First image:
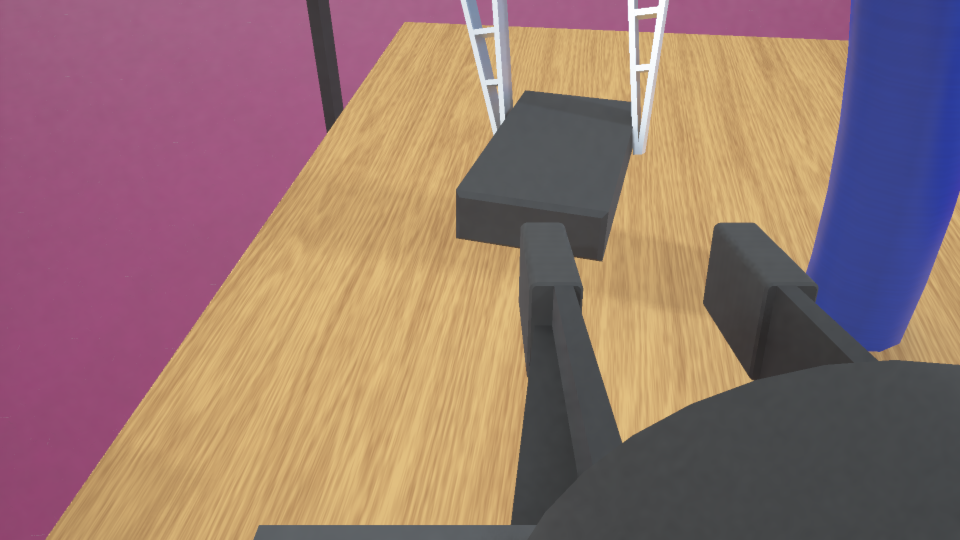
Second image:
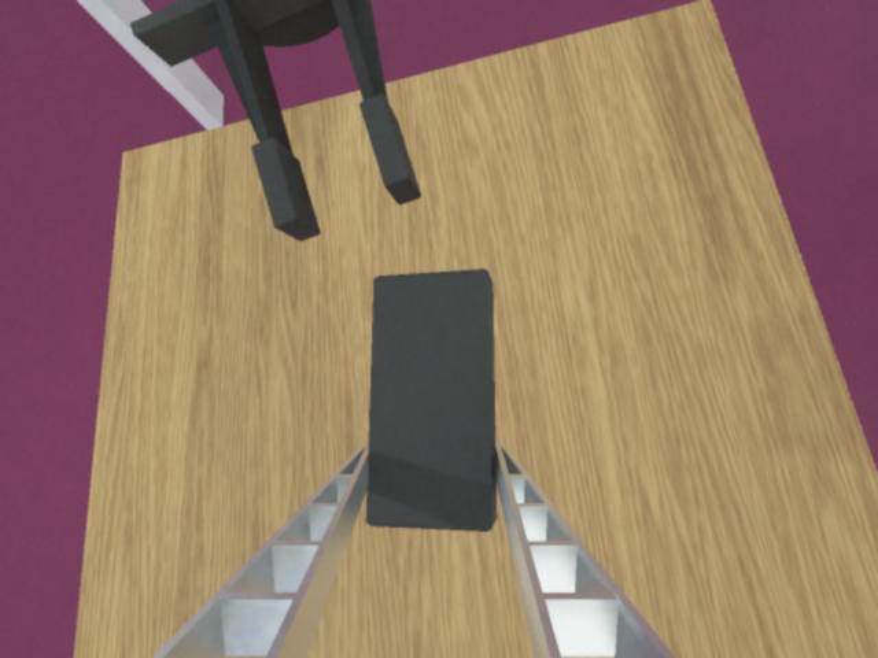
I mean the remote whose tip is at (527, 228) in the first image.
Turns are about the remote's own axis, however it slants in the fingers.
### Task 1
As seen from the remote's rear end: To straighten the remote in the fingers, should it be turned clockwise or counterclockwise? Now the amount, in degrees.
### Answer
Clockwise, 11°
